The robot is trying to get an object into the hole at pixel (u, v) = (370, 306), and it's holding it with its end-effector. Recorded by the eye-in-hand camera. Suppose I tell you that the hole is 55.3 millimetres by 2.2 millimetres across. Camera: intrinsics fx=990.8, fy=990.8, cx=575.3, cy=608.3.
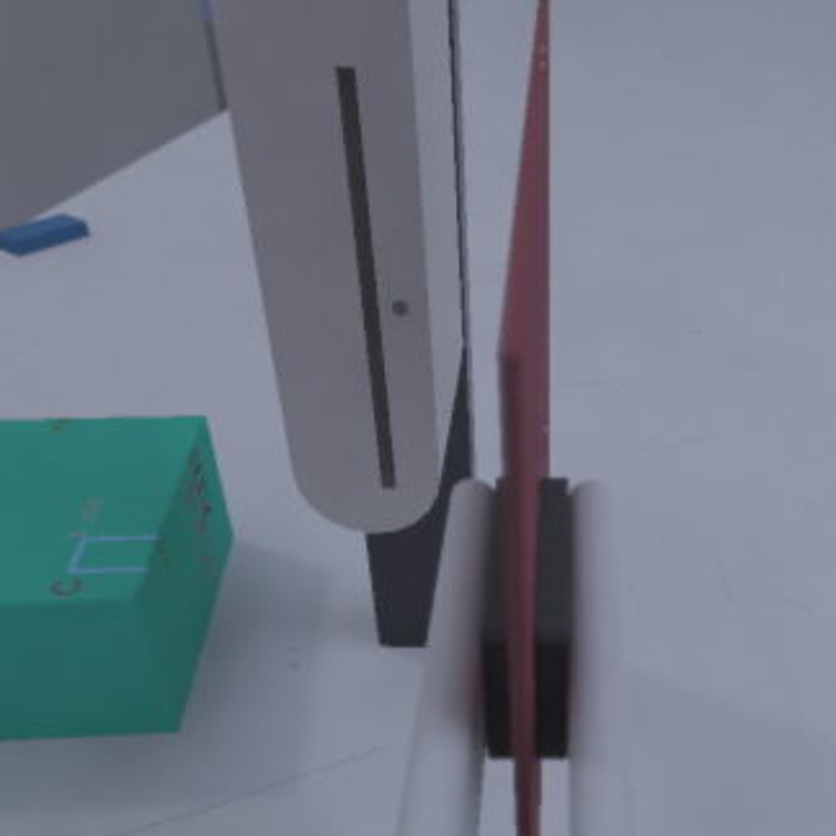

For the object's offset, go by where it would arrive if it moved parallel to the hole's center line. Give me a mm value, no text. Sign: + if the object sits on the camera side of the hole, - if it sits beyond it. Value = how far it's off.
15

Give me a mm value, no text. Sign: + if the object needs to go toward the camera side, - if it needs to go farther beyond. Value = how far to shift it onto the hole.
-15

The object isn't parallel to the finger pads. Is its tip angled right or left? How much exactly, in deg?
0.0°

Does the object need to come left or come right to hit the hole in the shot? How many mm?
Left, 19 mm

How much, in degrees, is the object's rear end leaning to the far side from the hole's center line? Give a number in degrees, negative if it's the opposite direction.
1.0

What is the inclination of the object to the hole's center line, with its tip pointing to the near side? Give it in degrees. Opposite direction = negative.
1.0

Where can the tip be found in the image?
x=546, y=236

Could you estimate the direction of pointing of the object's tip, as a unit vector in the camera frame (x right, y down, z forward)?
[-0.01, -0.65, 0.76]

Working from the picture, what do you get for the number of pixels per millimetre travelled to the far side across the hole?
7.3

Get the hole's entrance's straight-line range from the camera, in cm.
13.6 cm

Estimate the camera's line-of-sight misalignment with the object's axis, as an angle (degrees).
20.1°

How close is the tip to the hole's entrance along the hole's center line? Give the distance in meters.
0.002 m

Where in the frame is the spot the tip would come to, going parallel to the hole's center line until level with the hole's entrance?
x=546, y=231

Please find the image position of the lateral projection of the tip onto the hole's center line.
x=368, y=312
